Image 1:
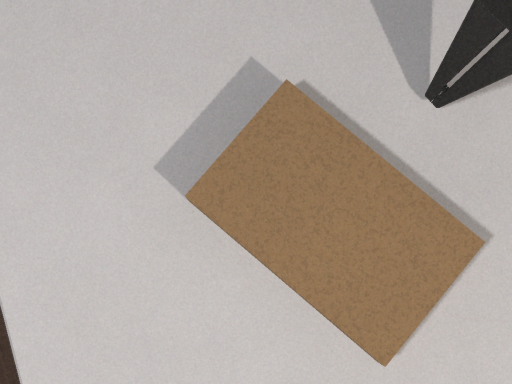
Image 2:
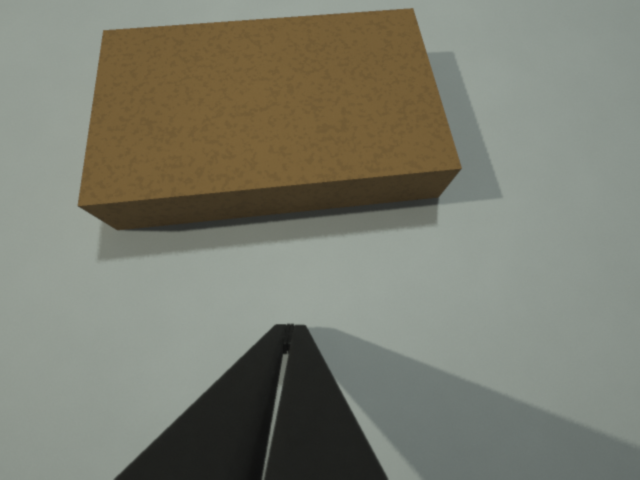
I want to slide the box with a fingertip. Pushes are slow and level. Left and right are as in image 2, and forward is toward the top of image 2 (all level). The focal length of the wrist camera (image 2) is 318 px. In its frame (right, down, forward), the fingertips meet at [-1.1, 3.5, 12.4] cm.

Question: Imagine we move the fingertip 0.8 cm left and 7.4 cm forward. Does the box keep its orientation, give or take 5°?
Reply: Yes.

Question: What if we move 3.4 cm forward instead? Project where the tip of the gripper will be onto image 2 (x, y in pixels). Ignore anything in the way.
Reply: [293, 244]

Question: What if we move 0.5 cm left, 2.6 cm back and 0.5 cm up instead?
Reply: [272, 403]
